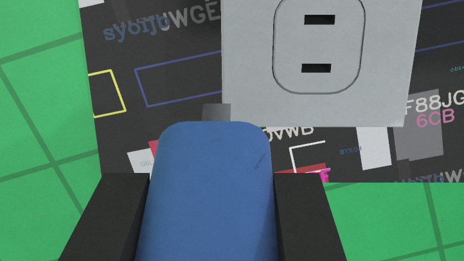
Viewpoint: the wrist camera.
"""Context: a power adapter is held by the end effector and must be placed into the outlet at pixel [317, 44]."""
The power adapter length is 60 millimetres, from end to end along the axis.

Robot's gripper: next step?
Swing the power adapter's rear end 4° to the near side, pivoting on its tip. Shift the power adapter 26.0 mm right and 12.8 mm to the near side. Then guide it straight in.
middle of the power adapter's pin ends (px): (217, 128)
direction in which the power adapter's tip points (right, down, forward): [0.00, -0.53, 0.85]
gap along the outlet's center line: 13.7 mm
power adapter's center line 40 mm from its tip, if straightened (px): (210, 242)
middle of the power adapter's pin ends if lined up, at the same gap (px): (325, 67)
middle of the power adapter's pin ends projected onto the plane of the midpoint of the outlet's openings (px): (219, 101)
